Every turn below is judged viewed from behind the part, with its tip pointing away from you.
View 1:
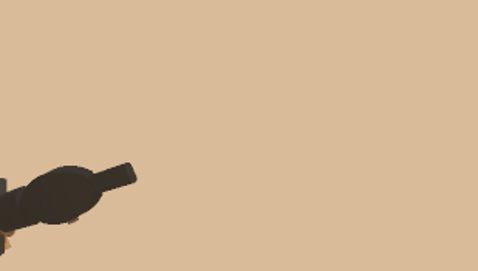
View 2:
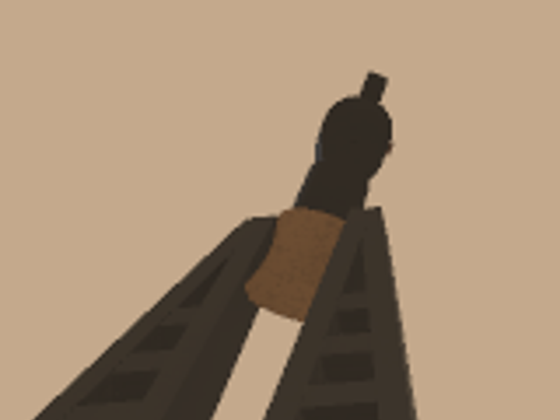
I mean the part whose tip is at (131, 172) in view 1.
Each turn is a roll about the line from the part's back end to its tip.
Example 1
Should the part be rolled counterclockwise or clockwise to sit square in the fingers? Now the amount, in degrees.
Counterclockwise, 29°
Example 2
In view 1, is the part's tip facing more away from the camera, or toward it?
Toward
